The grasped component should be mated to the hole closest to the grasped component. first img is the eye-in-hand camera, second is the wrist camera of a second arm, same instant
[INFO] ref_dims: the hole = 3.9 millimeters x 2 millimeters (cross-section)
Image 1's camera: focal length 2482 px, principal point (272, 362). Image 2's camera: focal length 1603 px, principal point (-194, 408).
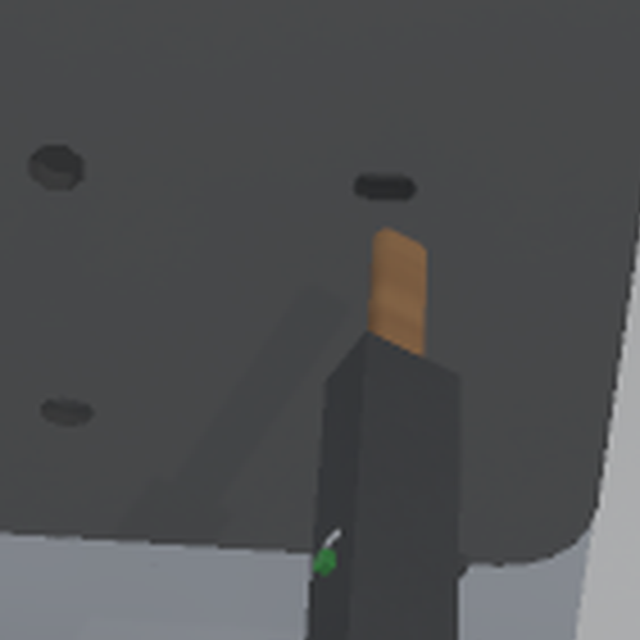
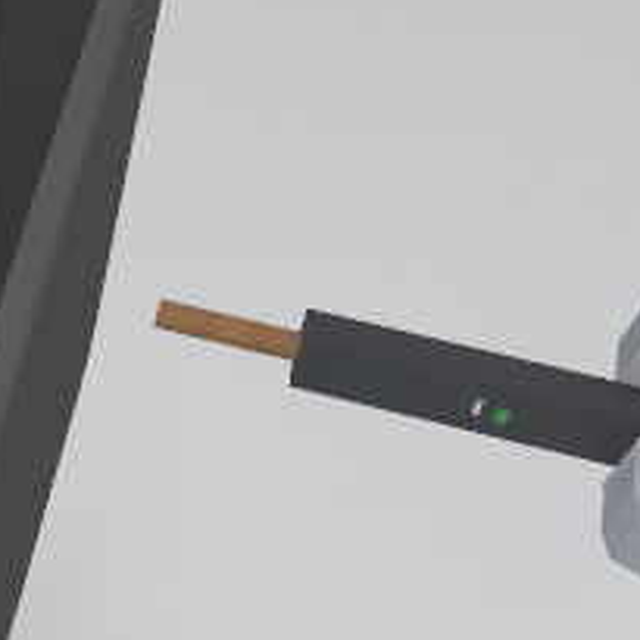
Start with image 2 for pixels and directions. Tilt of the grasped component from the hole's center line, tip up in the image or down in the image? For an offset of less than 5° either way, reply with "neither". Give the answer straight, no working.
neither

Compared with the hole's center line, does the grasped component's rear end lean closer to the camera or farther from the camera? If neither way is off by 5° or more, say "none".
none

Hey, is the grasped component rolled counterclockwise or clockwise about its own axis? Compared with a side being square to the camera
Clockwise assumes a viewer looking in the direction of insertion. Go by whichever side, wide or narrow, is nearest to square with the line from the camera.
counterclockwise

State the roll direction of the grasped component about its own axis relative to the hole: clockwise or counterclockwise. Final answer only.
clockwise
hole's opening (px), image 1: (384, 188)
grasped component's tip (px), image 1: (399, 246)
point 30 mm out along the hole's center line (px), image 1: (366, 514)
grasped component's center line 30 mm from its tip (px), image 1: (383, 593)
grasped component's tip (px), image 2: (156, 312)
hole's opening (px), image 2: (86, 307)
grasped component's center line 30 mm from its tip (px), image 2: (503, 396)
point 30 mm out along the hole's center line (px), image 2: (428, 390)
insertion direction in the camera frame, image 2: [-0.95, -0.25, 0.20]
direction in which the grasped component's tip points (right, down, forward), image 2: [-0.95, -0.25, 0.20]
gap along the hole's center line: 6.1 mm
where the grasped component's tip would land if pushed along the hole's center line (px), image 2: (90, 296)
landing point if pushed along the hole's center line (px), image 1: (402, 188)

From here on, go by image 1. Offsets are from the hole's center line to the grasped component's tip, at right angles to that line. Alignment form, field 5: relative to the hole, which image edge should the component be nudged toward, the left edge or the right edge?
Left edge

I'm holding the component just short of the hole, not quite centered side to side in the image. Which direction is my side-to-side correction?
Leftward.
